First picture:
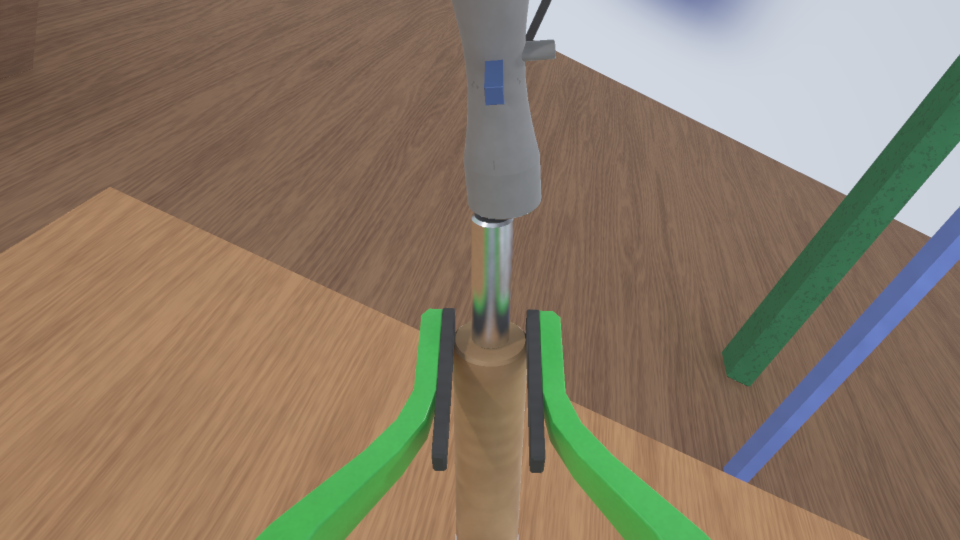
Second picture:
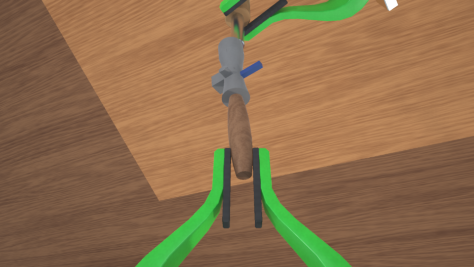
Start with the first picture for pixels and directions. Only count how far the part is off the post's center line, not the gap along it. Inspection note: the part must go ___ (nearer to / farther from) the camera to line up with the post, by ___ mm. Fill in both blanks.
Nearer to, 2.9 mm

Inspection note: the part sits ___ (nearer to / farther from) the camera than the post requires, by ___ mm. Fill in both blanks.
Farther from, 2.9 mm

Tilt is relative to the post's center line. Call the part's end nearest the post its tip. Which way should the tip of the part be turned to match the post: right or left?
Left

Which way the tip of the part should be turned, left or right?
It should be turned to the left.

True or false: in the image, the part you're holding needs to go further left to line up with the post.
True

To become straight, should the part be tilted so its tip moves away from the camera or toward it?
It should be tilted so its tip moves toward the camera.

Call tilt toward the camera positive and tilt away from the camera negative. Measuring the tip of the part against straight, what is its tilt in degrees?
-2.2°

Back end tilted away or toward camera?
toward
